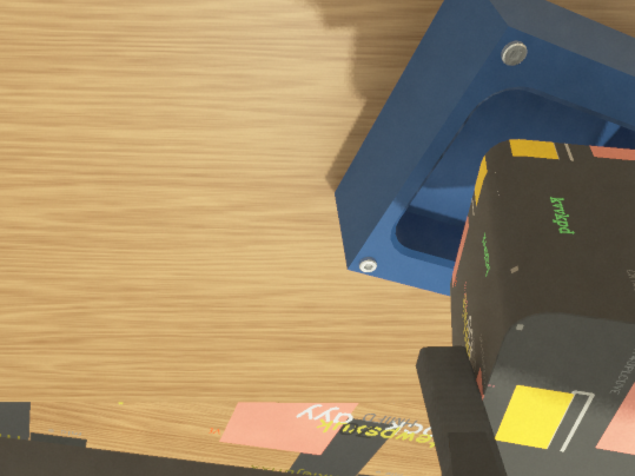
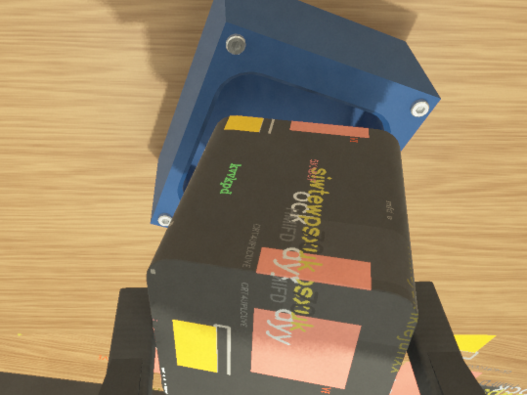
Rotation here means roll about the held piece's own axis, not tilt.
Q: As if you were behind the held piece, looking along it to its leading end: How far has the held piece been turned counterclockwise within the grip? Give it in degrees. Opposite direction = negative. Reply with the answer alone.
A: -1
